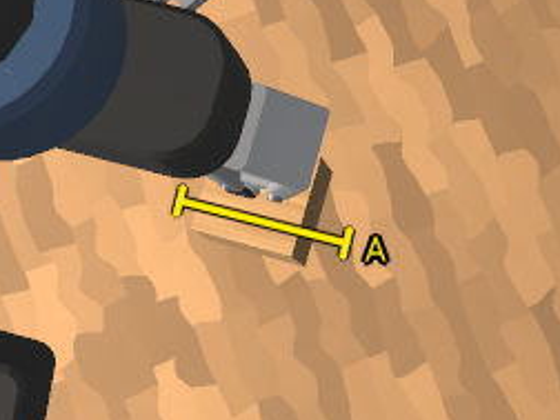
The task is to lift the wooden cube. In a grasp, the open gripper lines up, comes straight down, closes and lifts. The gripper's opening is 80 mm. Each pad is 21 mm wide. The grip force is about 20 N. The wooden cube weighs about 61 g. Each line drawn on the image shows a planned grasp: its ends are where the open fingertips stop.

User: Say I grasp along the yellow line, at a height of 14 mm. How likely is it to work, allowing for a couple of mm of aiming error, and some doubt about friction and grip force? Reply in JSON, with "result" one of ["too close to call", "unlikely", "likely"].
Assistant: {"result": "likely"}
